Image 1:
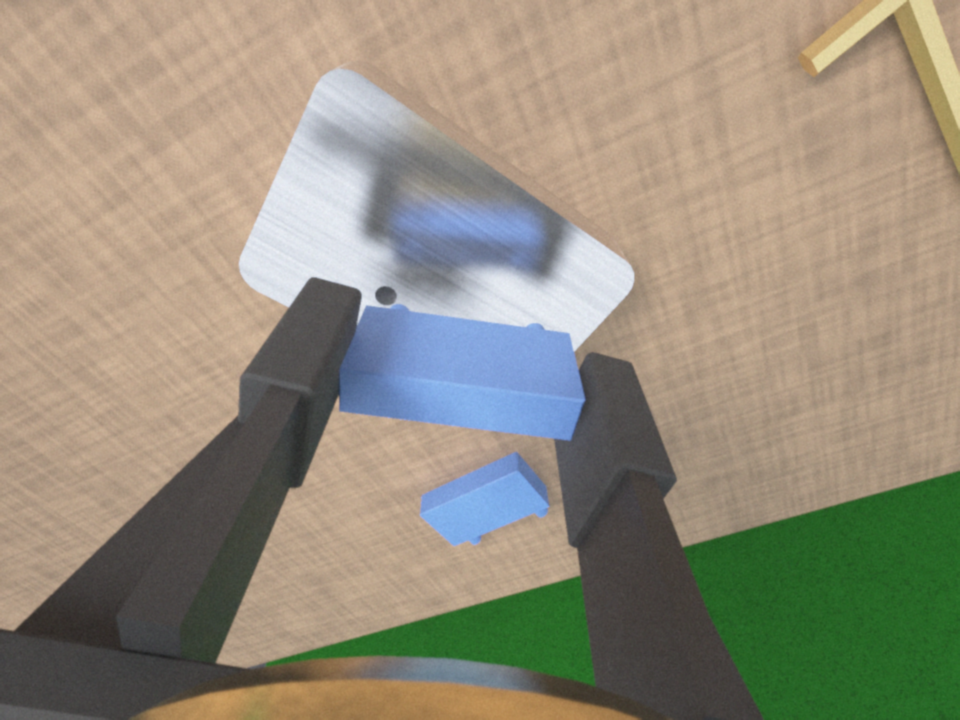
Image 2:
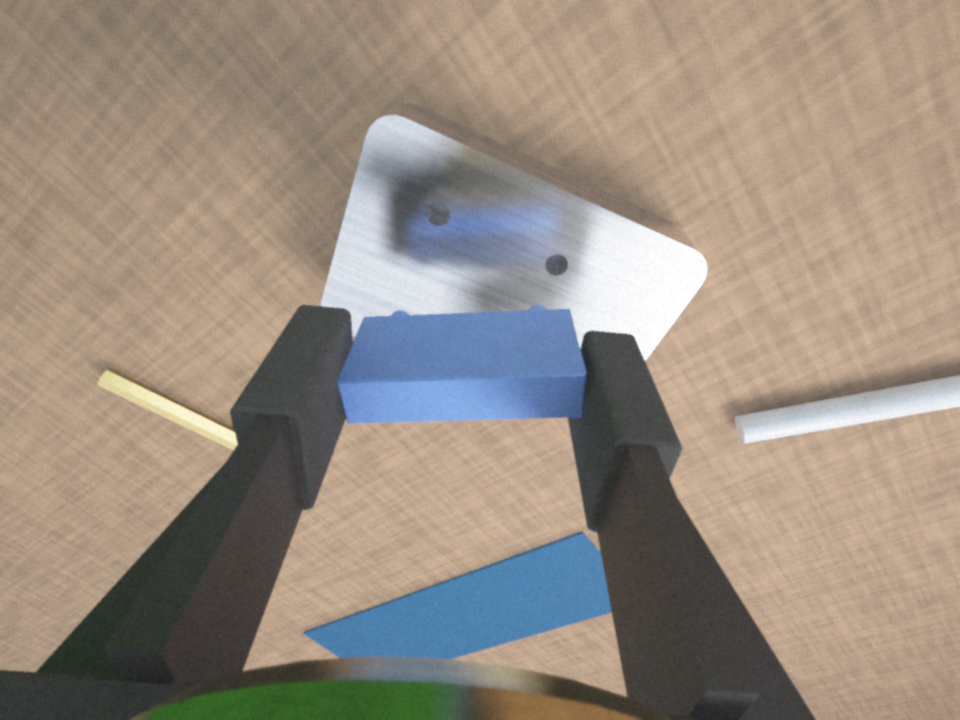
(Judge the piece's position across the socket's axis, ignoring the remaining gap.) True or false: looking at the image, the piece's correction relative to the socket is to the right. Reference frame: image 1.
False

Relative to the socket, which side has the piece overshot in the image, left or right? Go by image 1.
Right

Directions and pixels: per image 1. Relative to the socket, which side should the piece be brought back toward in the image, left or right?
Left

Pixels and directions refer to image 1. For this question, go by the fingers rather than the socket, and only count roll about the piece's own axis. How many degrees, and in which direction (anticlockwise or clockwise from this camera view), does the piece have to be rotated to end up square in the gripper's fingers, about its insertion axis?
8°, clockwise

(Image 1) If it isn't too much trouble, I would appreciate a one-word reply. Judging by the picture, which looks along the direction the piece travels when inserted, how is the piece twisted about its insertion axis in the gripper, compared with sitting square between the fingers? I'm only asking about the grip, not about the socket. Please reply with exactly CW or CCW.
CCW

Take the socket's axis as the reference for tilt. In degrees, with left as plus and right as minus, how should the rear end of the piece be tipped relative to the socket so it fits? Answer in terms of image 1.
-2°

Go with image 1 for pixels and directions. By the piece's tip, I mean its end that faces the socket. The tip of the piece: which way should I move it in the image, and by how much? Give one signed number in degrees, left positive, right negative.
2°

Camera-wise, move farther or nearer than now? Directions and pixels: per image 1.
Farther

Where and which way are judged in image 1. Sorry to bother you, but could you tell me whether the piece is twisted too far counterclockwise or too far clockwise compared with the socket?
Counterclockwise

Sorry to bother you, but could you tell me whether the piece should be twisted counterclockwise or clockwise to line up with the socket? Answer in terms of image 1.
Clockwise
